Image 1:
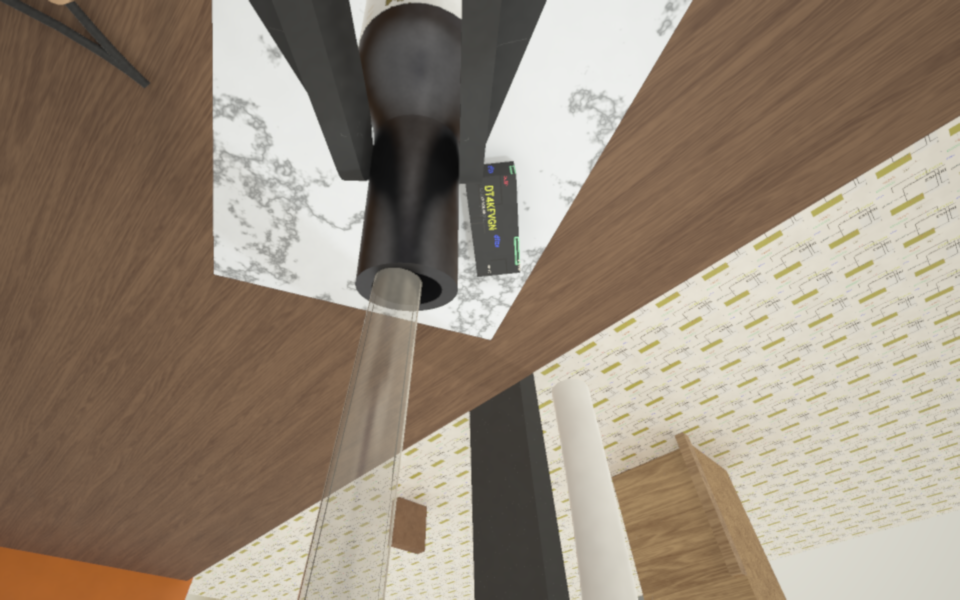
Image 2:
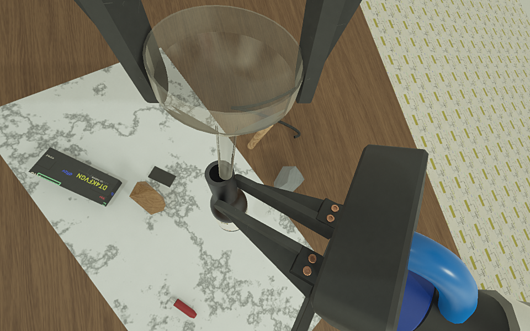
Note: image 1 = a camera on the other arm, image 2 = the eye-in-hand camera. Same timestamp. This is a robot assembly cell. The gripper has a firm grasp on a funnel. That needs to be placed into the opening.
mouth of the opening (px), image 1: (407, 289)
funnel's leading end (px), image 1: (398, 281)
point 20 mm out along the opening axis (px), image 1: (400, 393)
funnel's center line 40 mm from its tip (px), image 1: (354, 528)
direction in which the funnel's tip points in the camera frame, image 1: [0.05, -0.84, 0.54]
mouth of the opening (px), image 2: (219, 173)
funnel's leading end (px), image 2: (225, 174)
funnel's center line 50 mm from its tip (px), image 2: (226, 127)
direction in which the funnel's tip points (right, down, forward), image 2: [-0.15, 0.47, 0.87]
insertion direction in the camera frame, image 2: [-0.03, 0.47, 0.88]
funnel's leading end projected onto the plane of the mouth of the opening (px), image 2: (225, 174)
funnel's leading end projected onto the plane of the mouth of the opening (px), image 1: (398, 278)
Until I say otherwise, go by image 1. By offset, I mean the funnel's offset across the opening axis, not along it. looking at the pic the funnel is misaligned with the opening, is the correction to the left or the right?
to the right
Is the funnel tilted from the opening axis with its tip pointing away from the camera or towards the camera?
away
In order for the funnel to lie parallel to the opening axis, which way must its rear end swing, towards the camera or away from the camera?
away
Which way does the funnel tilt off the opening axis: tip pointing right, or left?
right
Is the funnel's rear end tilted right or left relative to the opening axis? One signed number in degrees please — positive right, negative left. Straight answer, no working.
-4
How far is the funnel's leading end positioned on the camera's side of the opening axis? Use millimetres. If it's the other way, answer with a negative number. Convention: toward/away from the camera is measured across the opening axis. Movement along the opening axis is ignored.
3.9
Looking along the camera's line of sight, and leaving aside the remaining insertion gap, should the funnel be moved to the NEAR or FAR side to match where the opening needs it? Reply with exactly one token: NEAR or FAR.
FAR
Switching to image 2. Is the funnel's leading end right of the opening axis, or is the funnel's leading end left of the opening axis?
right
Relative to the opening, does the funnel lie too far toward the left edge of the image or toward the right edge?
It lies too far toward the right edge.
